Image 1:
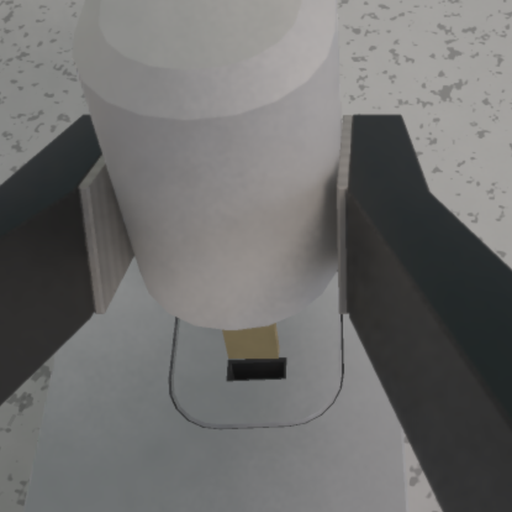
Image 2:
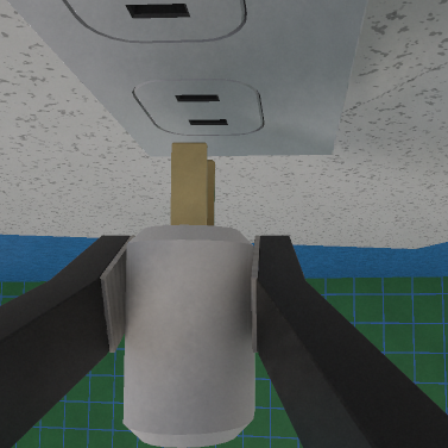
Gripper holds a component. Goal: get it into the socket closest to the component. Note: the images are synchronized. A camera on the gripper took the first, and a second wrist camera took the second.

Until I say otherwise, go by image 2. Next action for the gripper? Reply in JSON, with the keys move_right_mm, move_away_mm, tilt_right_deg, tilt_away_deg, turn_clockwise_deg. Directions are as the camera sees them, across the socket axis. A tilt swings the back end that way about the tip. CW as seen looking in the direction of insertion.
{"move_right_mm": 1.5, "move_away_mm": 2.8, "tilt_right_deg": 0, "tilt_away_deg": -2, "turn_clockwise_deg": -2}

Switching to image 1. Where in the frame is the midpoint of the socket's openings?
(258, 328)

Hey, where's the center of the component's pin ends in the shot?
(258, 311)

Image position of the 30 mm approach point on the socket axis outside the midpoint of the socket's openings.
(234, 195)

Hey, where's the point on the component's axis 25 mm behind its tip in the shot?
(238, 185)

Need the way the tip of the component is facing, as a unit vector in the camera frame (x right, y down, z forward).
[0.00, 0.68, 0.73]

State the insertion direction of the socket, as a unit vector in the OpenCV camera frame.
[0.00, 0.65, 0.76]

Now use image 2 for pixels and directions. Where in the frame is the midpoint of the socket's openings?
(203, 111)

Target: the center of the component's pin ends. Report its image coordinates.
(194, 152)

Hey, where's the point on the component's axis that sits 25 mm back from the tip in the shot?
(193, 282)

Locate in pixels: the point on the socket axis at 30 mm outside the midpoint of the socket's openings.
(201, 260)

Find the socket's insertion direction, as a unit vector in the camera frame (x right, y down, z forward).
[0.00, -0.99, 0.11]

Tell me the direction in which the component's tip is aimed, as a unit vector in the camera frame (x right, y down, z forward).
[0.00, -1.00, 0.07]

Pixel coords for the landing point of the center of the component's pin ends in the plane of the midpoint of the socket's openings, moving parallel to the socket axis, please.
(195, 105)

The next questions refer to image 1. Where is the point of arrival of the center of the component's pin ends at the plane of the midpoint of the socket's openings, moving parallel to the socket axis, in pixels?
(264, 347)
